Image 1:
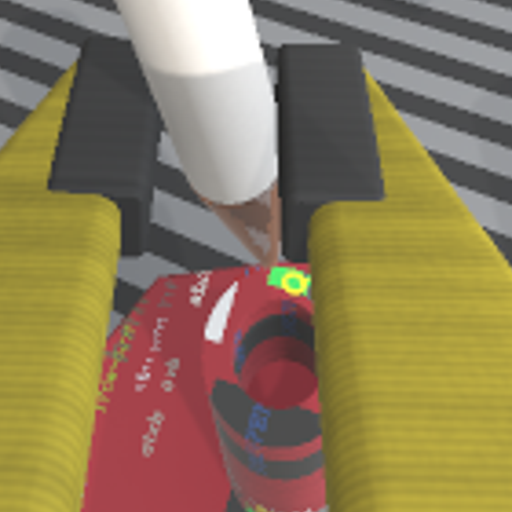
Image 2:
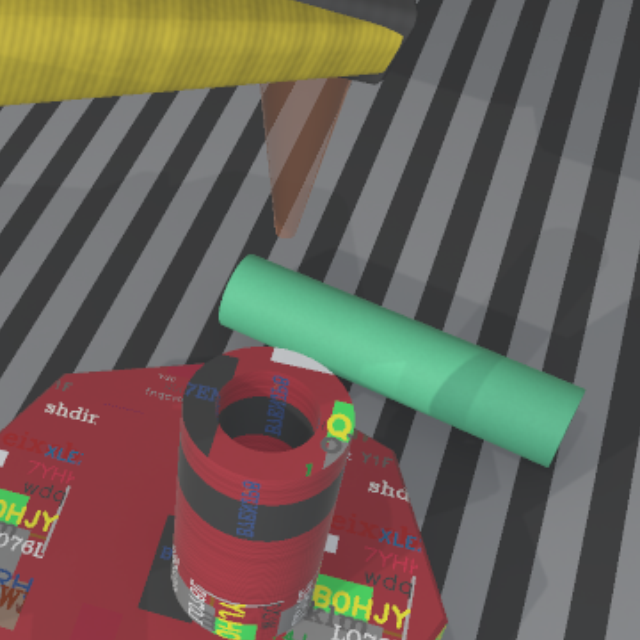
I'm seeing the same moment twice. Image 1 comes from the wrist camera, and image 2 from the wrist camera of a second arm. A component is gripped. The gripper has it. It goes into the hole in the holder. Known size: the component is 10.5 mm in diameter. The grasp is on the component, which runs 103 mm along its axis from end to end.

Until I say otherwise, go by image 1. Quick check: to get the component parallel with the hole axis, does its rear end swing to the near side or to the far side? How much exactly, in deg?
1° to the near side
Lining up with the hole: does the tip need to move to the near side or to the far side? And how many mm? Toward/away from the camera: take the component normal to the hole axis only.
0.9 mm to the far side
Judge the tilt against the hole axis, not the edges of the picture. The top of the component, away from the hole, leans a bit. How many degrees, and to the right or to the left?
6° to the left
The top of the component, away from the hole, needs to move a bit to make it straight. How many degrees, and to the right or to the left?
6° to the right
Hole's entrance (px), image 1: (279, 351)
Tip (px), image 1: (269, 260)
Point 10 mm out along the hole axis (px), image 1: (276, 322)
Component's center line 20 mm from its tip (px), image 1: (241, 174)
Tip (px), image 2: (285, 232)
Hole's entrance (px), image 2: (267, 410)
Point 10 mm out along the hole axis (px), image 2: (275, 359)
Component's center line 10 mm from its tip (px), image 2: (295, 153)
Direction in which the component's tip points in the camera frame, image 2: [0.05, 0.73, 0.68]
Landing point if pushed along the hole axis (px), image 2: (260, 410)
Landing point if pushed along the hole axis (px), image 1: (279, 359)
